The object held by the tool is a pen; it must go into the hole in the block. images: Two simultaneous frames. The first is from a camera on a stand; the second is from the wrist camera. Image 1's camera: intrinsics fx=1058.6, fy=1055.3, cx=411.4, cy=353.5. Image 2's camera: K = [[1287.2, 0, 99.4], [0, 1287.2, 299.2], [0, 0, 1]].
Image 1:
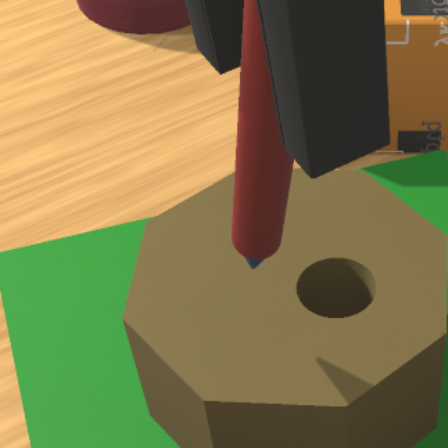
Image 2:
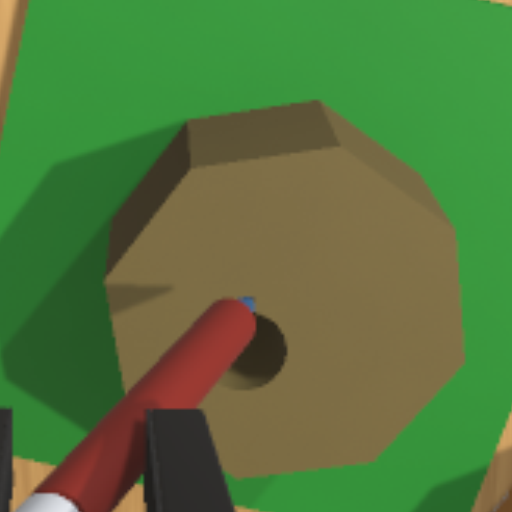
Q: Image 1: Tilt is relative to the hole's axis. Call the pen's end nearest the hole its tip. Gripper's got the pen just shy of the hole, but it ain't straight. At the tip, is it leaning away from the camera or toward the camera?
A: Away
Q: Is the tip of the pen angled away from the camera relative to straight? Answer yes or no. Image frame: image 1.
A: yes
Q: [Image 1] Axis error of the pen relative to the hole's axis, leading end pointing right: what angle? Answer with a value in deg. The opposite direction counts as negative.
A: -6
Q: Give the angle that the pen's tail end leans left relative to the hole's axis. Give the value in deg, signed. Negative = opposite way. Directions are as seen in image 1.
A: -6
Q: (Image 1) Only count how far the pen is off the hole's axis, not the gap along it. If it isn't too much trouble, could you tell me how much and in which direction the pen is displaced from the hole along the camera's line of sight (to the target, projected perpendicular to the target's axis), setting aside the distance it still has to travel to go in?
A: 7.6 mm toward the camera
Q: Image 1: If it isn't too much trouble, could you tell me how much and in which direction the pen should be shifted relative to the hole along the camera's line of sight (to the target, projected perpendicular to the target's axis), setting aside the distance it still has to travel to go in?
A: 7.6 mm away from the camera
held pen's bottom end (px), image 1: (253, 267)
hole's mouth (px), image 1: (336, 287)
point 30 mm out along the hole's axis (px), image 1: (333, 170)
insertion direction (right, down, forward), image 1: [-0.04, 0.60, 0.80]
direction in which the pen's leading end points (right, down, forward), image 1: [-0.18, 0.32, 0.93]
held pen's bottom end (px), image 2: (252, 298)
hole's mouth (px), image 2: (243, 351)
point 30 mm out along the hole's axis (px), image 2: (254, 433)
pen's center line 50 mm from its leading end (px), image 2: (143, 422)
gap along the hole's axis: 15.6 mm
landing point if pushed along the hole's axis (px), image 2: (246, 263)
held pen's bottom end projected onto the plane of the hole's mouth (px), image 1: (260, 323)
